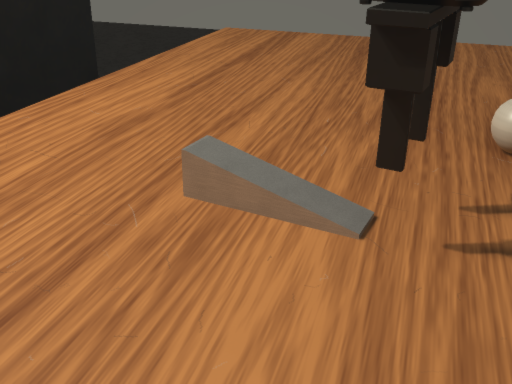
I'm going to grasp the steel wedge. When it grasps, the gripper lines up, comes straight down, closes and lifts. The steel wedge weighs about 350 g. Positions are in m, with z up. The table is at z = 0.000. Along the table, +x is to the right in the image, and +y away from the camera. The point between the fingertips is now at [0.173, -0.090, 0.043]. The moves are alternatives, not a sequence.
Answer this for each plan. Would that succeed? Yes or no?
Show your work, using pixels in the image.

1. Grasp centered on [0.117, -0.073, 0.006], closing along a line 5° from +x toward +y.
Open fingertips: [242, 205] and [318, 203]
Their height above the table: 0.006 m
Way in: a finger hits the steel wedge at [241, 178].
Answer: No

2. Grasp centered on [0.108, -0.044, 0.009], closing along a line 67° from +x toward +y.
Open fingertips: [248, 189] and [275, 163]
Their height above the table: 0.009 m
Way in: a finger hits the steel wedge at [239, 170].
Answer: No

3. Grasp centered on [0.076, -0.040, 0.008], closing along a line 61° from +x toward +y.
Open fingertips: [188, 187] and [226, 163]
Their height above the table: 0.008 m
Way in: clear.
The fingers overlap it by 0.021 m from their tips.
Width at the pads: 0.027 m
Once gripped, the pads press on it head-on.
Weight: about 350 g
Center of mass: [253, 185], 0.032 m horizontally from the middle of where it's gripped
The pads can hold that.
Answer: Yes

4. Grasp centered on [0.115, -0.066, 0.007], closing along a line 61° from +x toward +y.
Open fingertips: [258, 211] and [292, 183]
Their height above the table: 0.007 m
Way in: clear.
The fingers overlap it by 0.010 m from their tips.
Width at the pads: 0.026 m
Once gripped, the pads press on it head-on.
Weight: about 350 g
Center of mass: [253, 185], 0.015 m horizontally from the middle of where it's gripped
The pads can hold that.
Answer: Yes

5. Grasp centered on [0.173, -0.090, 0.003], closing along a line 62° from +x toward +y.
Open fingertips: [380, 244] and [401, 210]
Their height above the table: 0.003 m
Way in: clear.
Between the pads: nothing. They close 0.006 m to the side of it.
Answer: No

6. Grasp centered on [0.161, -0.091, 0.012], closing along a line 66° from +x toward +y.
Open fingertips: [360, 229] and [379, 195]
Their height above the table: 0.012 m
Way in: clear.
Between the pads: nothing. They close 0.007 m short of it.
Answer: No
